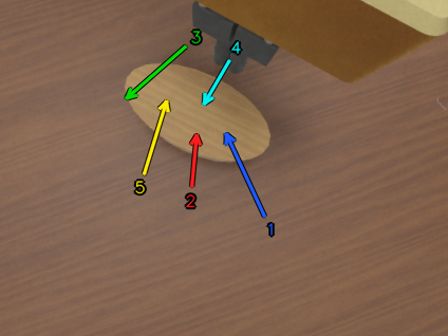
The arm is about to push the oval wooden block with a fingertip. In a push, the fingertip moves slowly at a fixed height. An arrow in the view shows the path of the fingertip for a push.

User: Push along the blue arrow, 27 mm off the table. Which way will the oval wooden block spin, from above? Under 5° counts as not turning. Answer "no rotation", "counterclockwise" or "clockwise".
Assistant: counterclockwise
